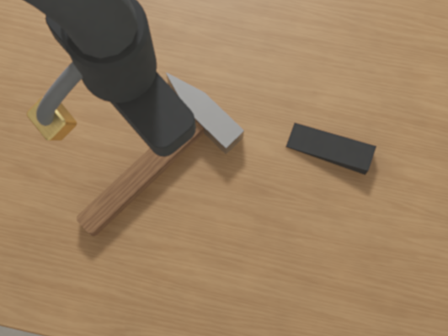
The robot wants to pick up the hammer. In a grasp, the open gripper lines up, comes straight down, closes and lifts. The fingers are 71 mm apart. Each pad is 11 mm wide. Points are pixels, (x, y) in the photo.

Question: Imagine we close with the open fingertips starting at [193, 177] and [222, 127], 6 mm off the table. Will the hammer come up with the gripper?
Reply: No.
